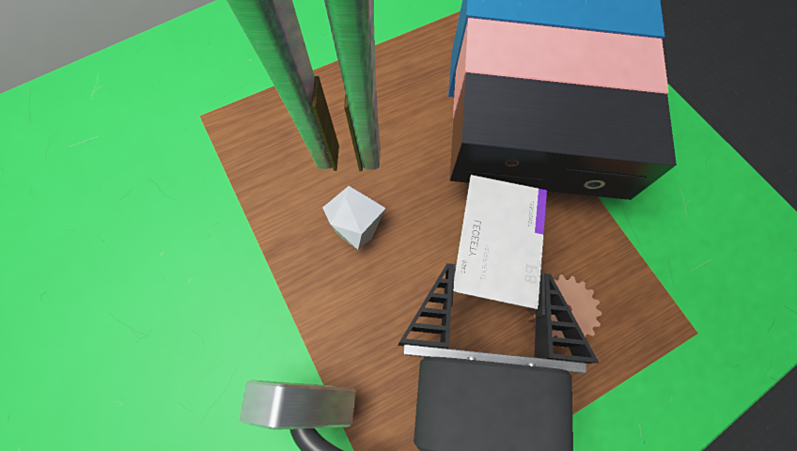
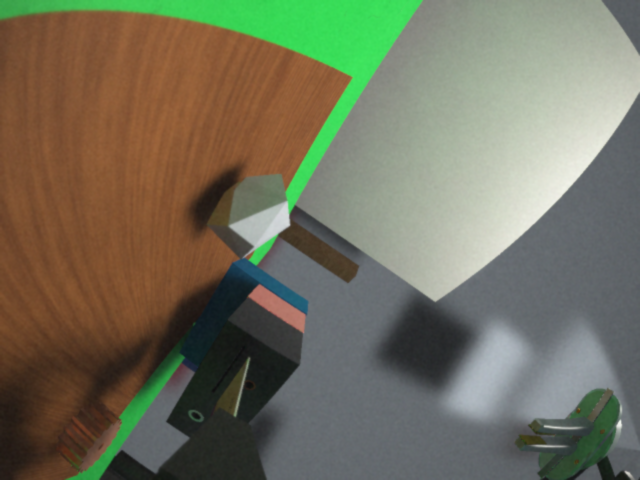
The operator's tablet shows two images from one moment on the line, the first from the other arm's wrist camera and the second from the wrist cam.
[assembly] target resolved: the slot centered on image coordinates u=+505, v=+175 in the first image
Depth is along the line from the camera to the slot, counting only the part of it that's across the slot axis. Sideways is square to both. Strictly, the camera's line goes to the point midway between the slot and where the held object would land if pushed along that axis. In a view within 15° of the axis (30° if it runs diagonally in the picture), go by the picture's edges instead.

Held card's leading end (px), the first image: (508, 182)
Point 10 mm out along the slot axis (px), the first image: (504, 187)
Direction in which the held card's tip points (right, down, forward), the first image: [0.20, -0.89, 0.41]
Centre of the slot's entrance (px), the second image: (227, 371)
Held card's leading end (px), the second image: (230, 384)
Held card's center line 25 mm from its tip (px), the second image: (223, 404)
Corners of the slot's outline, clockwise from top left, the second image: (243, 346), (244, 348), (213, 392), (212, 391)
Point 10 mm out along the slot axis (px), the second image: (222, 378)
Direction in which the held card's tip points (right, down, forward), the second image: [-0.14, 0.03, 0.99]
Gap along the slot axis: 9.2 mm
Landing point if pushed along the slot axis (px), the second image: (234, 377)
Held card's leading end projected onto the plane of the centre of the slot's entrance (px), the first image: (508, 171)
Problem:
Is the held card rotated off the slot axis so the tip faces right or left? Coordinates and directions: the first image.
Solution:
Right
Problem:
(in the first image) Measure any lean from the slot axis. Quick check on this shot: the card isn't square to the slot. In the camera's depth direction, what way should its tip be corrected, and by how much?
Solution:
Toward the camera, 5°
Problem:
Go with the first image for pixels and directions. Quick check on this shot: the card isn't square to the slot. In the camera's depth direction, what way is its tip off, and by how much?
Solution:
Away from the camera, 5°
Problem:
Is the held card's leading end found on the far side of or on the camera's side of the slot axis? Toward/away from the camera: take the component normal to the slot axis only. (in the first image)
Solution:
Camera's side
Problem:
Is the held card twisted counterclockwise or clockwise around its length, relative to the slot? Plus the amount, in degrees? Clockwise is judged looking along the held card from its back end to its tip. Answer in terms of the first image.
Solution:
0°
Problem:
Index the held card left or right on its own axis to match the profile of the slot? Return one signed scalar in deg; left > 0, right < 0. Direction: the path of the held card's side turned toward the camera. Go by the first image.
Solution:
0
